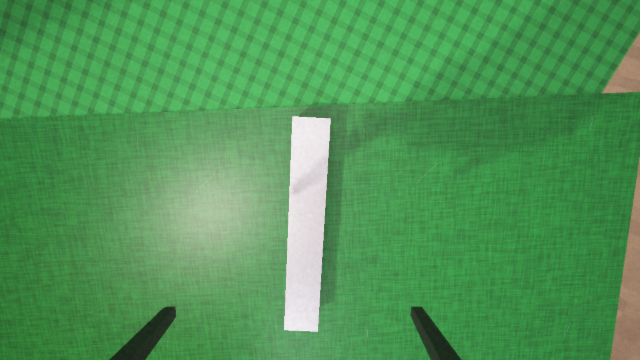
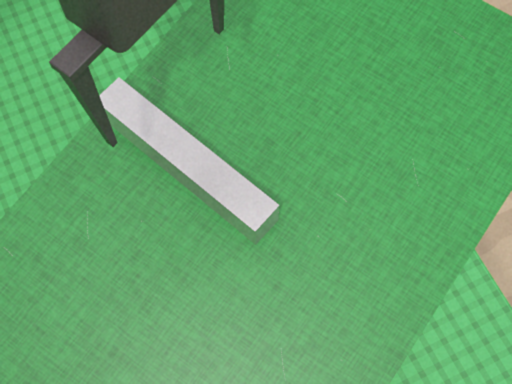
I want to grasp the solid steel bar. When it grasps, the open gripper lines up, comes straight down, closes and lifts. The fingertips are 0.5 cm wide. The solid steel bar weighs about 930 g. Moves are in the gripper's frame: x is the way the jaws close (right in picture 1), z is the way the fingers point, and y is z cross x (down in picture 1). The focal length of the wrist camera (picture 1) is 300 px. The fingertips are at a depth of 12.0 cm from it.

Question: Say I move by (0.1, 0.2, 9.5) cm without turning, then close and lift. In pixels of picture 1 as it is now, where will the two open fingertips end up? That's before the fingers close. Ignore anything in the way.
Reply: (239, 232) and (371, 232)

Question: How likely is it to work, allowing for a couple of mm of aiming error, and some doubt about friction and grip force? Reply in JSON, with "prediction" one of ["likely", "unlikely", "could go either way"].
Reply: {"prediction": "could go either way"}

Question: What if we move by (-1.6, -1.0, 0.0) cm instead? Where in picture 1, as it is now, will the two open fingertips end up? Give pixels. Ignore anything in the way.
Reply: (133, 287) and (371, 287)

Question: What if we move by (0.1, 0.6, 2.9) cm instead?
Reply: (206, 286) and (394, 286)

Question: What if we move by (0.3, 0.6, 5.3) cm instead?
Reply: (225, 264) and (388, 263)

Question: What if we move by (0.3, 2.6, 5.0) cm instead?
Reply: (225, 299) and (388, 298)

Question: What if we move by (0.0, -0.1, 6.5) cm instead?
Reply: (225, 245) and (378, 245)

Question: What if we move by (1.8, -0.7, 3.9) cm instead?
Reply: (244, 253) and (424, 253)
